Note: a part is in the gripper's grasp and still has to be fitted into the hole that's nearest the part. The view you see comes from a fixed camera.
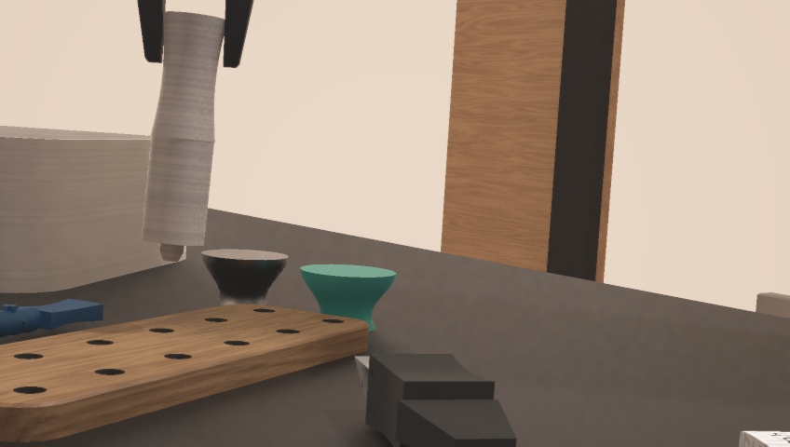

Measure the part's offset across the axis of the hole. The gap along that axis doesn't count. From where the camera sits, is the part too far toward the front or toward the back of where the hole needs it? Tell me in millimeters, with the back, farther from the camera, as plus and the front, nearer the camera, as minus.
-4.2 mm
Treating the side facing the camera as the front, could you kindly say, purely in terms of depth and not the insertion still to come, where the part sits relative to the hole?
In front of it
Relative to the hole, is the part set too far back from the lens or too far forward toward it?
Too far forward toward the lens, 4.2 mm.
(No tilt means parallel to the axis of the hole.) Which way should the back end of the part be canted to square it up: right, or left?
It should be canted left.
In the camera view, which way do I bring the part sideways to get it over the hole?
To the left
